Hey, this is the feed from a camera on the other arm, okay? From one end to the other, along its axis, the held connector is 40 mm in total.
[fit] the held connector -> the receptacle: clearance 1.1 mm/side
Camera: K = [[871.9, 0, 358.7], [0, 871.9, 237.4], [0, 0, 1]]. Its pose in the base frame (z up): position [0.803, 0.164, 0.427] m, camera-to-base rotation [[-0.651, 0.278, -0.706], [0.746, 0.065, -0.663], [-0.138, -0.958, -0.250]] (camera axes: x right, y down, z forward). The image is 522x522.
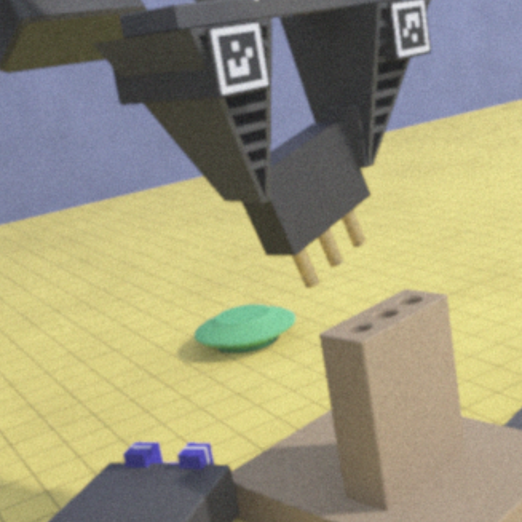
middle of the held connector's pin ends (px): (336, 263)
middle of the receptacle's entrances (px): (385, 313)
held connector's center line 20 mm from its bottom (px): (312, 206)
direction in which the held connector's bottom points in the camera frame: [0.36, 0.87, 0.35]
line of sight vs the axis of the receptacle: 70 degrees
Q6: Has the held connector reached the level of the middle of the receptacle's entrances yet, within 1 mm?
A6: no
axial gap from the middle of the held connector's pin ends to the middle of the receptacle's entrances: 0.0137 m
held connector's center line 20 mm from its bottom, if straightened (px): (327, 200)
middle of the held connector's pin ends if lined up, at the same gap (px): (379, 269)
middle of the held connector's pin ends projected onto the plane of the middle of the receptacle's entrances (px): (343, 305)
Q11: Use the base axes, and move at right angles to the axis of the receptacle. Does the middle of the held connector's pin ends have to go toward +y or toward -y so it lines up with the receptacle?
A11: +y
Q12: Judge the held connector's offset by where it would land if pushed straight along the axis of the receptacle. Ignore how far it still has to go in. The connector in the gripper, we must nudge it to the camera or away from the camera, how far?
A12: To the camera, 13.1 mm.
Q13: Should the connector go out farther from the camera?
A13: No
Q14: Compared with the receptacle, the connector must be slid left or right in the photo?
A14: Right
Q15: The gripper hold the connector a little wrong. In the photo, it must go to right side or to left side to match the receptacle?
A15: Right side
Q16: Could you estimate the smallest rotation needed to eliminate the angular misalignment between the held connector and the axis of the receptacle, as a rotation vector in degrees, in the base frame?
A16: [-5, -14, 0]
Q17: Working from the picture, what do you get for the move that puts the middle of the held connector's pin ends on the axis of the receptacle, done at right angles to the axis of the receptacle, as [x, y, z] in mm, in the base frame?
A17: [1.0, 18.0, 0.0]
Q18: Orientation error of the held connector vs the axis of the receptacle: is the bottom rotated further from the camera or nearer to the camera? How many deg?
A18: 6 degrees further
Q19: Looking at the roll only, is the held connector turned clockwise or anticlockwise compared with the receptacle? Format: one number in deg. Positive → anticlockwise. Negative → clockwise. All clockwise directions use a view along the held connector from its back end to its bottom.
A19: 0
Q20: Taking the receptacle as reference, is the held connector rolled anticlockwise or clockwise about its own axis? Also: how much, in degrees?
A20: 0 degrees
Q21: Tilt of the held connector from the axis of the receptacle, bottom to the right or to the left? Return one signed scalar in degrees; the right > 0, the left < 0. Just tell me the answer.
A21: 13
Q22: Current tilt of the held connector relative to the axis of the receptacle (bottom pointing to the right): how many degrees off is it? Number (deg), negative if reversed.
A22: 13
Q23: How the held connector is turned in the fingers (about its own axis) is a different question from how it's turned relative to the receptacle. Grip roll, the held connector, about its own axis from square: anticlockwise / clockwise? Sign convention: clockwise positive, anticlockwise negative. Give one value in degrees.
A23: 1
